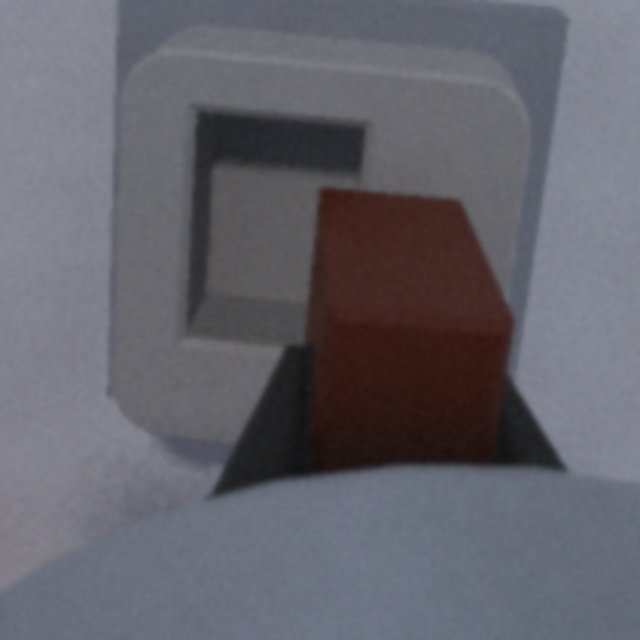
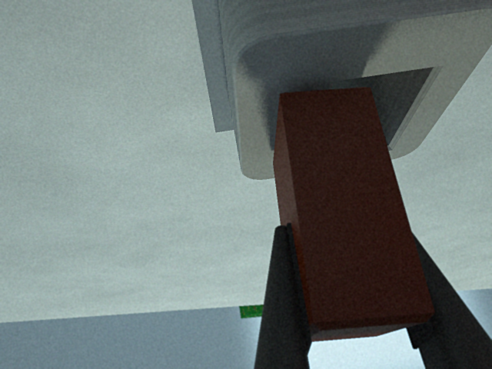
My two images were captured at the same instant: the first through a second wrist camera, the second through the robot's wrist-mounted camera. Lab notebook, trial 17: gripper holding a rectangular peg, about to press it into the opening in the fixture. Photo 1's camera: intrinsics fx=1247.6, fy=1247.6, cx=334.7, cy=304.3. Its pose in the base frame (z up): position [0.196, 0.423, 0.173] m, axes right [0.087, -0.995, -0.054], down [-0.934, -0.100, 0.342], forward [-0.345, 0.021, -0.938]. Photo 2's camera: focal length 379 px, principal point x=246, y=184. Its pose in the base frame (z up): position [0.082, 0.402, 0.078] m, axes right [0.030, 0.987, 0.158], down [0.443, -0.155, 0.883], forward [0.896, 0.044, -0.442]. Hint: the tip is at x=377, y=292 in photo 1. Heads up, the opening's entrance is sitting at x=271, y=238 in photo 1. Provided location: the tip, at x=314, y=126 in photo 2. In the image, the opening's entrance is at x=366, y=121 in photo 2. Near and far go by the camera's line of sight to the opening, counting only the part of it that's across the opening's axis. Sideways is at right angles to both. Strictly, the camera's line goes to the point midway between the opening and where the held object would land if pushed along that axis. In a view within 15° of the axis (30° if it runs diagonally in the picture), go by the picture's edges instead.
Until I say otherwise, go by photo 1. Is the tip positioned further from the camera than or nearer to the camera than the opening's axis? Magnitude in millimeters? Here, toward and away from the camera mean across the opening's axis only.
further, 3 mm
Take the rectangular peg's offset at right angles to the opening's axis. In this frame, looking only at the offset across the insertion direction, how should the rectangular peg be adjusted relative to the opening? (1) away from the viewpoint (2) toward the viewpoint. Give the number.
2
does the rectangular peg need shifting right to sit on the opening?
no
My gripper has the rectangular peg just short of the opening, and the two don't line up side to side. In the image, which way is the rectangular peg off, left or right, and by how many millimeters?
Right, 13 mm
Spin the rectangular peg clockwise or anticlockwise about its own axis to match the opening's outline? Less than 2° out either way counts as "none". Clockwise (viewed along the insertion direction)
none
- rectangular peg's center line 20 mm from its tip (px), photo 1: x=389, y=359
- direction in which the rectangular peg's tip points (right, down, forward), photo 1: [-0.03, -0.35, 0.94]
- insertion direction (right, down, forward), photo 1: [0.05, -0.34, 0.94]
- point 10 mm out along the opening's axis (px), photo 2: x=381, y=160
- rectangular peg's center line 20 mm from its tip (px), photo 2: x=331, y=217
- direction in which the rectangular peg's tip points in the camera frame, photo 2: [-0.08, -0.89, 0.45]
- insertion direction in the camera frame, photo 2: [-0.16, -0.88, 0.44]
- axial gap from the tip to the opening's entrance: 2 mm
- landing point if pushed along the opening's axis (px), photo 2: x=311, y=117
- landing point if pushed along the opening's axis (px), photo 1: x=377, y=286
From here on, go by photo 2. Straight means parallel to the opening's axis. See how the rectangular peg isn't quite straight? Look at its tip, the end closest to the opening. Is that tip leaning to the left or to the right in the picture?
Right
